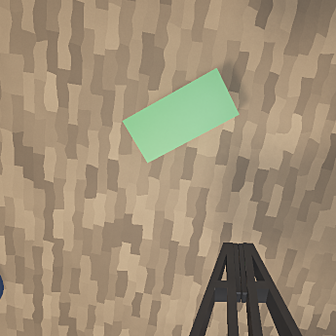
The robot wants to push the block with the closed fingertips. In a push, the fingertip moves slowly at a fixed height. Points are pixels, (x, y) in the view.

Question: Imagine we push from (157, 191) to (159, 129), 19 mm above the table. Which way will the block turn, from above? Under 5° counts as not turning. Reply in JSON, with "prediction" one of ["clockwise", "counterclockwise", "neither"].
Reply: {"prediction": "clockwise"}
